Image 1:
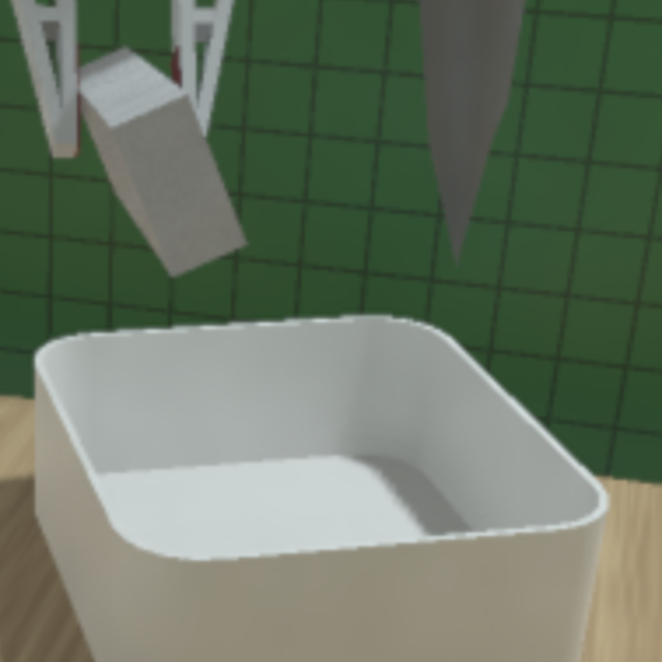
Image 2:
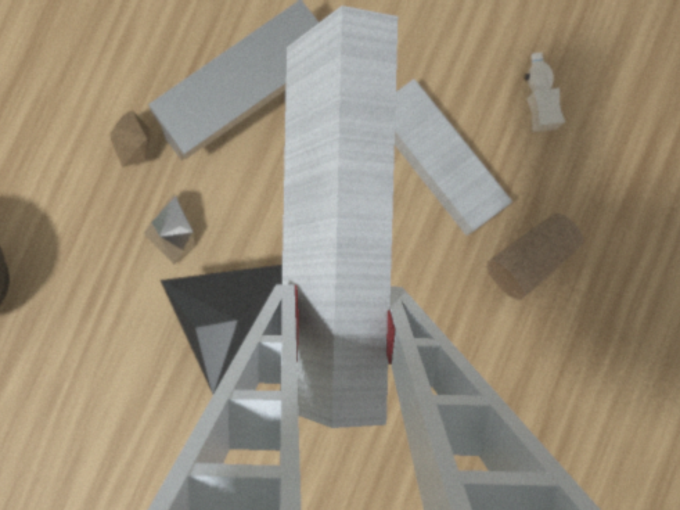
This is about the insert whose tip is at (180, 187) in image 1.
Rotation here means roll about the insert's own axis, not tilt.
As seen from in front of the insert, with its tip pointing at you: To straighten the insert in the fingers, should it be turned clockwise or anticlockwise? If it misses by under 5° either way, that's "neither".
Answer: clockwise

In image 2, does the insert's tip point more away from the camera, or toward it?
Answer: away

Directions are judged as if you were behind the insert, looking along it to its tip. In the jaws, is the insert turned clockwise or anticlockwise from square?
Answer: clockwise

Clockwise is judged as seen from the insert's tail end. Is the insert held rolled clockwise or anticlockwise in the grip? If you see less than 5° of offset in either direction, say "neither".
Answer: clockwise

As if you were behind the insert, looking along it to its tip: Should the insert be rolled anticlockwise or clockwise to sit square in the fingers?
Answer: anticlockwise
